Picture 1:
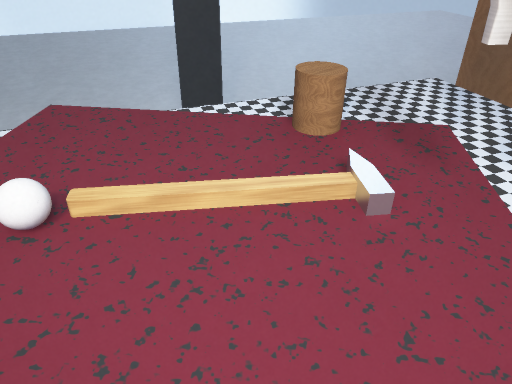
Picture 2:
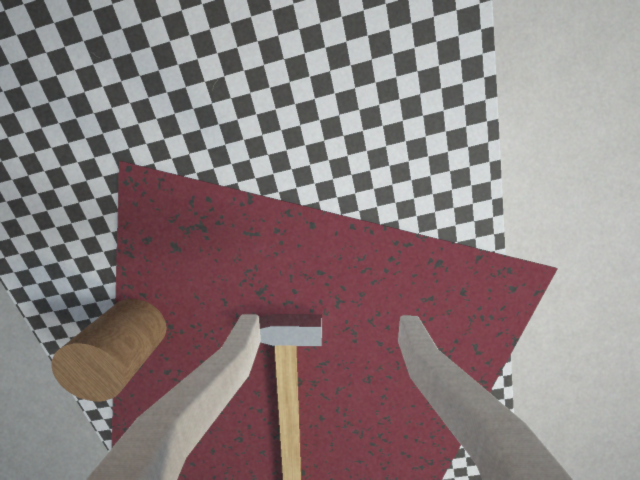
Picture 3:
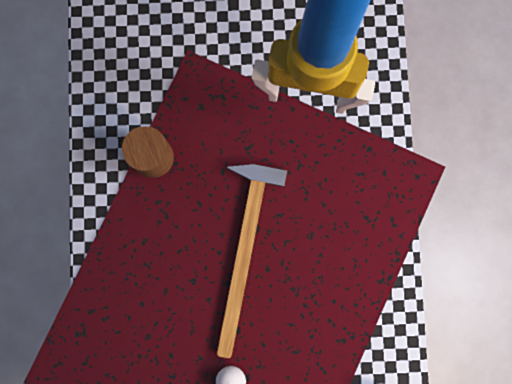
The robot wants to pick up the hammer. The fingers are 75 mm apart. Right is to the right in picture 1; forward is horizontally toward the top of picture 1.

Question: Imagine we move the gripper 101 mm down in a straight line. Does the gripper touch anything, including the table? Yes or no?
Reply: No
